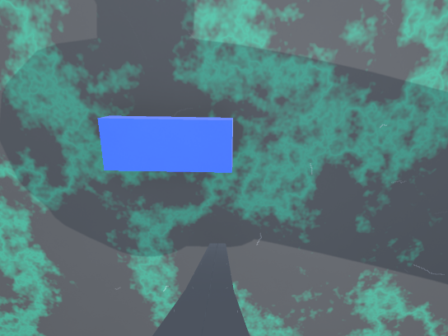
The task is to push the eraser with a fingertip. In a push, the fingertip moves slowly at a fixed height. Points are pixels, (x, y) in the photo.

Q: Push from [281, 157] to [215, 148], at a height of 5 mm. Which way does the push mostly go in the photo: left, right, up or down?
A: left

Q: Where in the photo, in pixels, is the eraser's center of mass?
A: [169, 143]

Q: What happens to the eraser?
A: It slides along with almost no turn.
